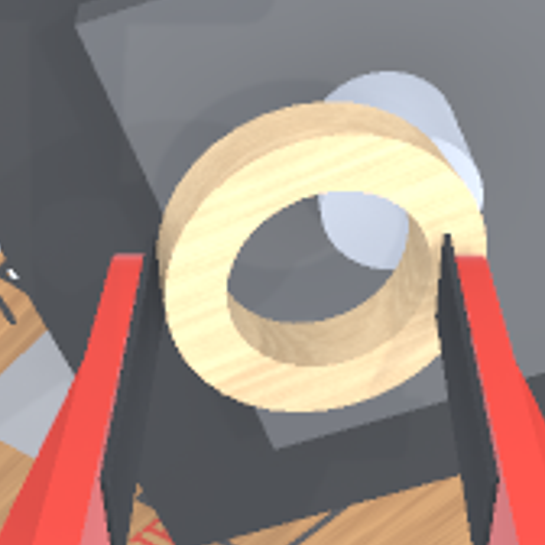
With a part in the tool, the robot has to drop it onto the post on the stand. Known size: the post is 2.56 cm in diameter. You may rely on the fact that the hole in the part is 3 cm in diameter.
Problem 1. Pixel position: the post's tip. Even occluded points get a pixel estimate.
(402, 204)
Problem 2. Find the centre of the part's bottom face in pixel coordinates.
(313, 242)
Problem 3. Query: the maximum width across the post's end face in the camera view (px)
164 px
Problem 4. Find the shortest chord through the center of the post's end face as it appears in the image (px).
132 px
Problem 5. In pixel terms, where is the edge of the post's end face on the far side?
(414, 267)
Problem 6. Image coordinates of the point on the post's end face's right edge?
(482, 186)
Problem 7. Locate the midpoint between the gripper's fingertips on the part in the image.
(299, 275)
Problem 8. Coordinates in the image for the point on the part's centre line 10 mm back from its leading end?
(329, 280)
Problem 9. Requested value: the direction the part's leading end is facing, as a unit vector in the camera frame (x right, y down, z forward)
[-0.22, -0.45, 0.86]
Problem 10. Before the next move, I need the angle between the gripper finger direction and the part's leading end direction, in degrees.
14°
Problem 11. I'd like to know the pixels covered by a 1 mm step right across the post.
6.4
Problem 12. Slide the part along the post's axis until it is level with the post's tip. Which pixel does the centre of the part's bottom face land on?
(309, 217)
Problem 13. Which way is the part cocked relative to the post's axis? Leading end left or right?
Left
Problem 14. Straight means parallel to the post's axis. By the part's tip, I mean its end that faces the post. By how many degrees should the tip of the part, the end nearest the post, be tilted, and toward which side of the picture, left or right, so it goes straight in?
8° to the right
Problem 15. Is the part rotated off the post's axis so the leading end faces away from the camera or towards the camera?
Away
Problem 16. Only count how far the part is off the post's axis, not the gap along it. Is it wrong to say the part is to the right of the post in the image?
Yes
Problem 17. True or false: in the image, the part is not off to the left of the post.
False
